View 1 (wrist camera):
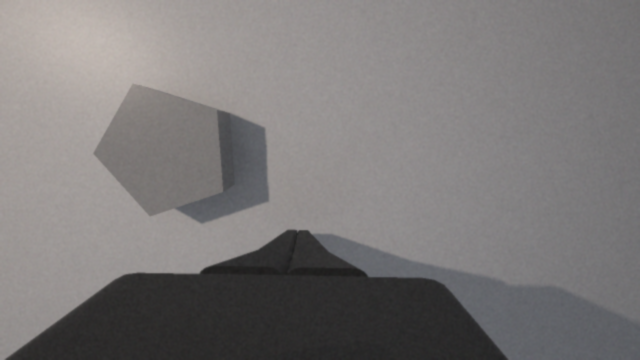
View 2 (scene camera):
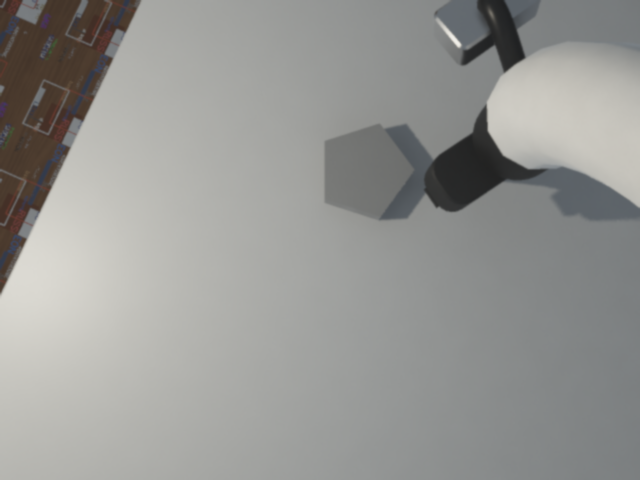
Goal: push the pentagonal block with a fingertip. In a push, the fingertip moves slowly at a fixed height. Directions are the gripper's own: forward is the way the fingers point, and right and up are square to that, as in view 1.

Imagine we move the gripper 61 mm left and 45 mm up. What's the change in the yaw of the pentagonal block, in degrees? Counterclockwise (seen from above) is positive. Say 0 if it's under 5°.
0

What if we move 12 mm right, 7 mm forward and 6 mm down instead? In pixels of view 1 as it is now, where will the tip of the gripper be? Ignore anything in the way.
(316, 240)

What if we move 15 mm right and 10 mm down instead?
(321, 250)

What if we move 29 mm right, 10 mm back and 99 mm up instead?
(353, 66)

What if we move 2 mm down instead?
(297, 238)

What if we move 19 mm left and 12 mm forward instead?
(271, 227)

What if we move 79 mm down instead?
(296, 343)
